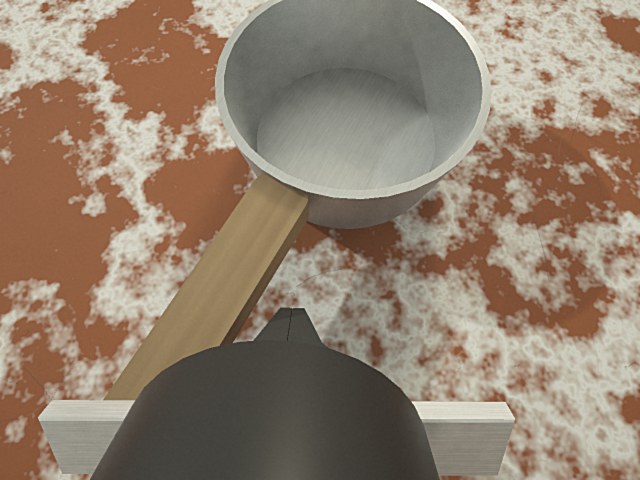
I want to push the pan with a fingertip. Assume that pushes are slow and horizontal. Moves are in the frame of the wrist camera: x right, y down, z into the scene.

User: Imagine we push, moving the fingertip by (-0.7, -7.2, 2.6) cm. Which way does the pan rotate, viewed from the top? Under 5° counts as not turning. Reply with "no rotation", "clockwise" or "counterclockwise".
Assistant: clockwise

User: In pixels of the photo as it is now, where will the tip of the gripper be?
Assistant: (281, 145)

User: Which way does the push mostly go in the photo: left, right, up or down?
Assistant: up

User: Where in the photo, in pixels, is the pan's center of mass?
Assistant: (339, 132)

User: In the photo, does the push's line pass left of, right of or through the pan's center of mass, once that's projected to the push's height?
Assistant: Left of it
